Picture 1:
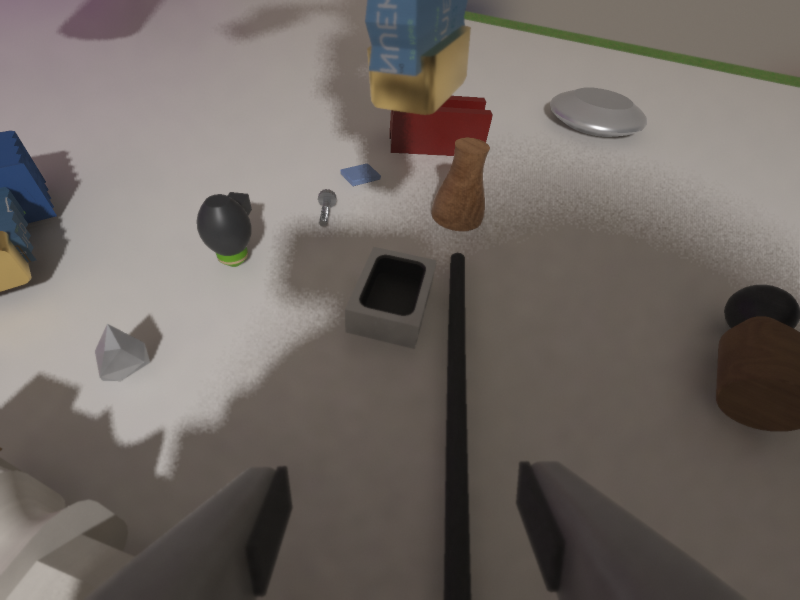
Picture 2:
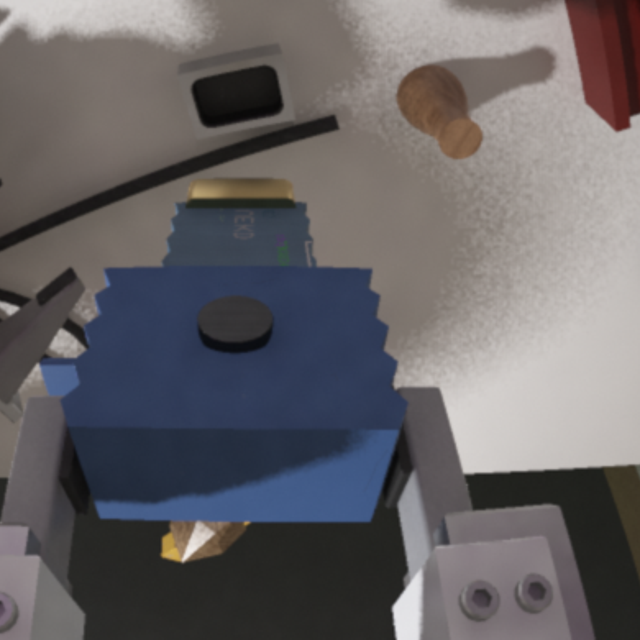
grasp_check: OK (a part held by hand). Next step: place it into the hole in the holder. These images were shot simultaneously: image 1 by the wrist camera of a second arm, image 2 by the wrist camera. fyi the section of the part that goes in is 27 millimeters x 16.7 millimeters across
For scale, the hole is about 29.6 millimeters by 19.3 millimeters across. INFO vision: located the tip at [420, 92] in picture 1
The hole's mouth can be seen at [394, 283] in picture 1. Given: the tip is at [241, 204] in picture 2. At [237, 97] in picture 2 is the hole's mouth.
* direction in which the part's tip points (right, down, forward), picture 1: [0.04, 0.69, 0.72]
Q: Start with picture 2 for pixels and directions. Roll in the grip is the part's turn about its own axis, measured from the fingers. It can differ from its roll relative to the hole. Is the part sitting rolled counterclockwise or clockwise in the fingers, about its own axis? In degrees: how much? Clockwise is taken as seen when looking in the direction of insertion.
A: 0 degrees
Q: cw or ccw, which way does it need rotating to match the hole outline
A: ccw
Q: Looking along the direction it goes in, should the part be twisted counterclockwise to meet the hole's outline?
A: Yes.
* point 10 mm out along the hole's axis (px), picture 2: [238, 107]
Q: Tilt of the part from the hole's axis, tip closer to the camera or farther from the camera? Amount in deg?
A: 6 degrees farther
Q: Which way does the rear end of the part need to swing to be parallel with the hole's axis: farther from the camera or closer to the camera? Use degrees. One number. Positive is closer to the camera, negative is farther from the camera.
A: -6
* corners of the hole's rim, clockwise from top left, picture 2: [191, 82], [272, 65], [282, 112], [204, 128]
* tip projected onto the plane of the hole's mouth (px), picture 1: [398, 286]
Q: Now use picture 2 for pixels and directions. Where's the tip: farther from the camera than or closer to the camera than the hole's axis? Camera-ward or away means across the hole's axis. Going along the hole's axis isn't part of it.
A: farther
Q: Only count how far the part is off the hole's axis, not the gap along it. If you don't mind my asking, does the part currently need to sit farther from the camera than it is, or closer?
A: closer
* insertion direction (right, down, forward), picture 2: [-0.02, -0.80, 0.60]
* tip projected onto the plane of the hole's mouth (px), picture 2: [235, 103]
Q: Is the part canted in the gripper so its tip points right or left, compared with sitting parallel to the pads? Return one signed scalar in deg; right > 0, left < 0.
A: 2
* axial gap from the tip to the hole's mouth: 70.5 mm
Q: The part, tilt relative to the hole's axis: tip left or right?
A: right
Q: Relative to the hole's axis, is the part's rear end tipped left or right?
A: left
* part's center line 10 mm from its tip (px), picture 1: [421, 48]
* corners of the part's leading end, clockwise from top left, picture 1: [370, 106], [412, 73], [466, 80], [430, 115]
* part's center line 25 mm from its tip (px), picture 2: [240, 253]
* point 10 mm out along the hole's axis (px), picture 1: [396, 263]
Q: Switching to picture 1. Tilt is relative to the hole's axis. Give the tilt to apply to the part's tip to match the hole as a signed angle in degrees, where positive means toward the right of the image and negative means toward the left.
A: -6°
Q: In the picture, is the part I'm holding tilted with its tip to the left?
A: No
